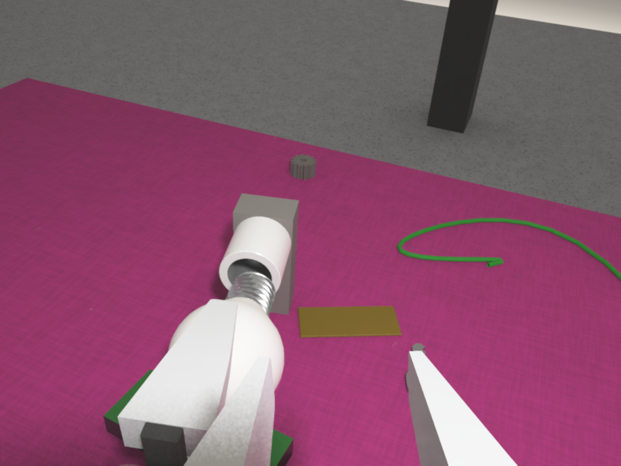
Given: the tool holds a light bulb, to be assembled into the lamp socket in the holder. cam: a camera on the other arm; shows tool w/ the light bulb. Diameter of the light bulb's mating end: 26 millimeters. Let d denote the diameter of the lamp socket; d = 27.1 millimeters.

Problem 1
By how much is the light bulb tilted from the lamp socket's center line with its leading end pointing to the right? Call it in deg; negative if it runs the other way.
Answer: 1.9
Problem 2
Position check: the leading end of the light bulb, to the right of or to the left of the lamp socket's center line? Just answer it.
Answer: Right
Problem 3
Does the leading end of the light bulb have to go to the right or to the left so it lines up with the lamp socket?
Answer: Left
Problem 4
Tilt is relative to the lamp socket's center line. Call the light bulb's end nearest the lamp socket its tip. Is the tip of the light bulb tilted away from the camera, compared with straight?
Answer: Yes
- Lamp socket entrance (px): [249, 276]
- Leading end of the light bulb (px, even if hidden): [254, 288]
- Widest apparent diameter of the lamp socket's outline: 46 px
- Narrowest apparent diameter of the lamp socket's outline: 34 px
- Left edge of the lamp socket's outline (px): [227, 269]
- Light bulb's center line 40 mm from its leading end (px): [236, 333]
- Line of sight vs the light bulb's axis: 38.2°
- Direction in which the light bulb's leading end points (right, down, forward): [0.15, -0.50, 0.86]
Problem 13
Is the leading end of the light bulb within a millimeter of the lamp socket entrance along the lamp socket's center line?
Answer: No
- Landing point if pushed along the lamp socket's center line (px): [258, 277]
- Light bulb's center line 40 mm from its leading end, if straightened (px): [237, 338]
